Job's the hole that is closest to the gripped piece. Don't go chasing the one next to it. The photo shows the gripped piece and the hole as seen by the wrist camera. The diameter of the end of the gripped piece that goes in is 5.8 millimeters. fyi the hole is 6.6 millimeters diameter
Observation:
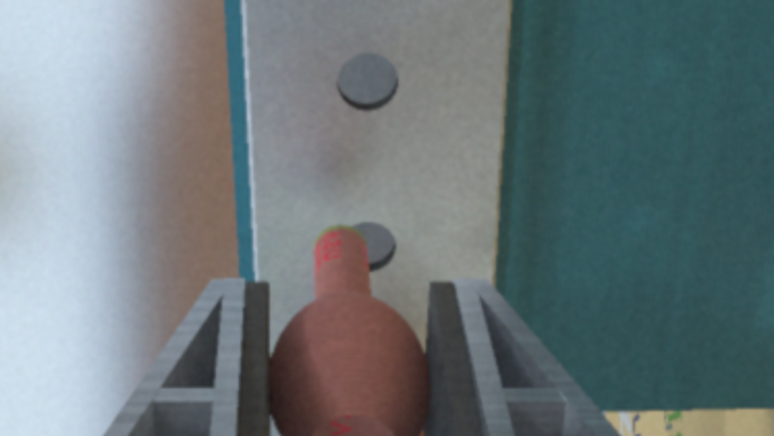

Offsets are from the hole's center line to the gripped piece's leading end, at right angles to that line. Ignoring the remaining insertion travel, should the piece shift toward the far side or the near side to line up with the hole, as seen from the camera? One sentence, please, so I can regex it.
It should shift toward the far side.
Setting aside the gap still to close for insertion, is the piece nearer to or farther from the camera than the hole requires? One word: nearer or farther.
nearer
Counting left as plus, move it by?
-3.1 mm
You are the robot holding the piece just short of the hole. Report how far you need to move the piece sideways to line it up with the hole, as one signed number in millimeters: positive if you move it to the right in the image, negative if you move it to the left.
+3.1 mm
